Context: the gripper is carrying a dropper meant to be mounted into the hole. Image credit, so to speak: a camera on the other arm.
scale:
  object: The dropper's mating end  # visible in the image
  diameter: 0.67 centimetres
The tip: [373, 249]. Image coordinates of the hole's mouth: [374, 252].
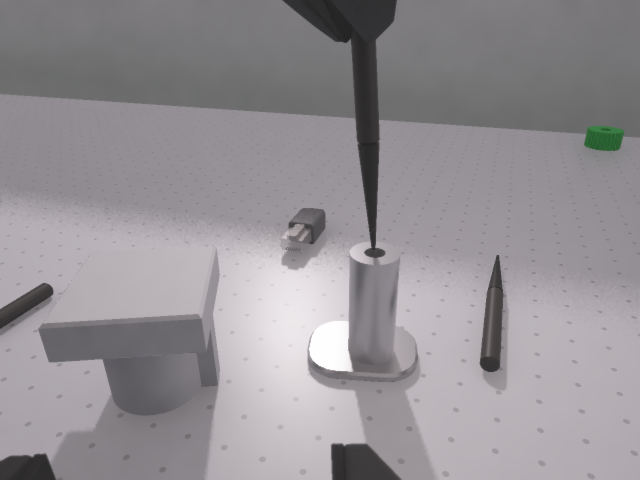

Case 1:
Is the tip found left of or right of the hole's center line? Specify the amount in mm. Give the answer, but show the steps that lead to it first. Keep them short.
Tip at [373, 249], hole at [374, 252]
Gap along the axis ≈ 1.1 mm
Pushed straight in, it lands at [373, 252]
Its miss has a component of 1.5 px left
Scale that way ≈ 3.01 px/mm
Offset = 1.5 / 3.01 = 0.5 mm
Answer: Left, 0.5 mm
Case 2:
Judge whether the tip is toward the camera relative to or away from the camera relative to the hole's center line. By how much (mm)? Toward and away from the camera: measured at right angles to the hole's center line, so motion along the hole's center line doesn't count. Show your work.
Tip at [373, 249], hole at [374, 252]
Gap along the axis ≈ 1.1 mm
Pushed straight in, it lands at [373, 252]
Its miss has a component of 0.5 px away from the camera
Scale that way ≈ 1.39 px/mm
Offset = 0.5 / 1.39 = 0.4 mm
Answer: Away, 0.4 mm
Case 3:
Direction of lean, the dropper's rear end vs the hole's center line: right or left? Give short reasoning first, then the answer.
Tip at [373, 249]
50 mm back along its center line: [366, 96]
If it were straight, that would be at [379, 95]
The difference has a component of 13.6 px left
At about 3.47 px/mm, that's 13.6 / 3.47 = 3.9 mm
Its rear end leans asin(3.9 / 50) = 4° that way, so its tip points right
Answer: Left
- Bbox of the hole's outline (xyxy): [364, 247, 385, 257]
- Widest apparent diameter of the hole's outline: 21 px
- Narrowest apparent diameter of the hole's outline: 10 px
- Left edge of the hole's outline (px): [364, 252]
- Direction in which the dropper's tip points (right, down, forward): [0.09, 0.90, 0.43]
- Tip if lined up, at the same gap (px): [375, 249]
